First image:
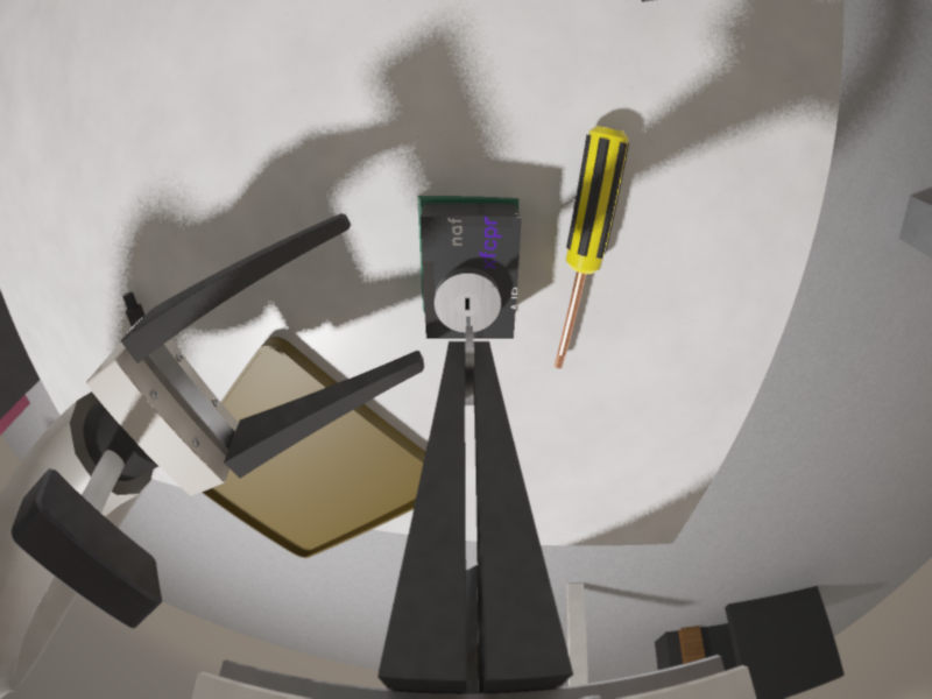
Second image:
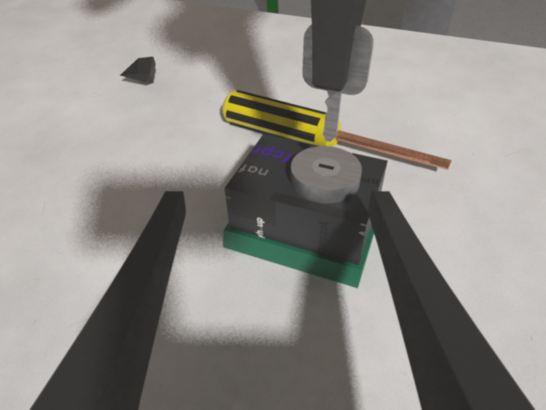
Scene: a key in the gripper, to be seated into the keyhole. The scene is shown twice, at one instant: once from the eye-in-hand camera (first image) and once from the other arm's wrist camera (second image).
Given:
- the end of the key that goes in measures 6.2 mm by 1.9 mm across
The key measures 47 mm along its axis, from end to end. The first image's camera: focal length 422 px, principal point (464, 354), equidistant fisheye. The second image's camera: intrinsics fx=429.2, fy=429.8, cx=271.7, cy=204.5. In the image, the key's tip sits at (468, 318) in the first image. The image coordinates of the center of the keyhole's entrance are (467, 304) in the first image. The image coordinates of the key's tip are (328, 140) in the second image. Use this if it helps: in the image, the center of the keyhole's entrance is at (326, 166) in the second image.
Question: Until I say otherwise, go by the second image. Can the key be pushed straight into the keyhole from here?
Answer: Yes. It's lined up and straight, so slide it straight in.
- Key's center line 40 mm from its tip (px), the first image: (469, 373)
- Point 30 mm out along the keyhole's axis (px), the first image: (468, 338)
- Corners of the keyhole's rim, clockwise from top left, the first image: (465, 297), (470, 297), (470, 310), (465, 310)
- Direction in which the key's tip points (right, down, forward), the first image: [0.00, -0.56, 0.83]
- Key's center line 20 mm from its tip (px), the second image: (332, 97)
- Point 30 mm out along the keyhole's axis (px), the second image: (331, 105)
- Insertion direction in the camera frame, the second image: [0.02, 0.72, 0.69]
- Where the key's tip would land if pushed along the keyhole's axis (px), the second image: (326, 166)
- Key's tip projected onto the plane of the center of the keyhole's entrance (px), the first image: (468, 304)
